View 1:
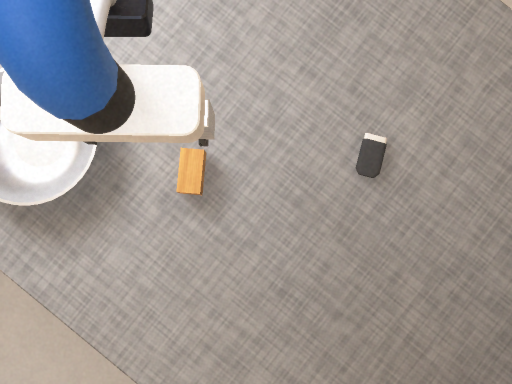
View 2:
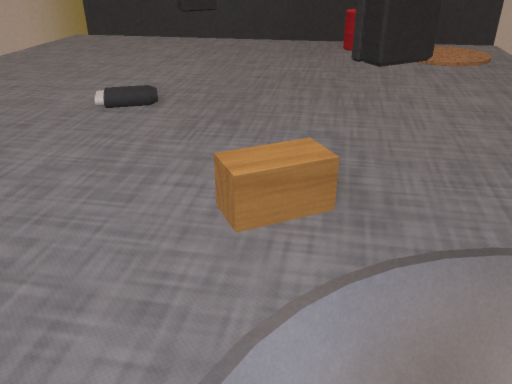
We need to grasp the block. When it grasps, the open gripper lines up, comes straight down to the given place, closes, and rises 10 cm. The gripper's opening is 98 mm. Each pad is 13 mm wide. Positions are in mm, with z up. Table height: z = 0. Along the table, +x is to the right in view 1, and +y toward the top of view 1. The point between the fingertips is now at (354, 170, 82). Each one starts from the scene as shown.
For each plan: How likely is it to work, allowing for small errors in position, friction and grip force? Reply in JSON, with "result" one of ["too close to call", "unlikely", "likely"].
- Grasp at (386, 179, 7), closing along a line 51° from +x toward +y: {"result": "unlikely"}
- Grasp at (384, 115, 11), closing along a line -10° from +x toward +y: {"result": "unlikely"}
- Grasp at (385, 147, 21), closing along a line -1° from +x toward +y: {"result": "likely"}
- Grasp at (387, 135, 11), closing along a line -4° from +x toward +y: {"result": "likely"}
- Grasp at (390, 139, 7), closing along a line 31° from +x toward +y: {"result": "likely"}
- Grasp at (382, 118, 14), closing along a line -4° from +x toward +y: {"result": "too close to call"}
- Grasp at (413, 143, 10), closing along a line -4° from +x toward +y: {"result": "likely"}
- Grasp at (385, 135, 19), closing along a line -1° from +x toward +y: {"result": "likely"}
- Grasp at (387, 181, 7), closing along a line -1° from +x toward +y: {"result": "unlikely"}
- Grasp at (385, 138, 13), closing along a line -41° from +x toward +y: {"result": "likely"}
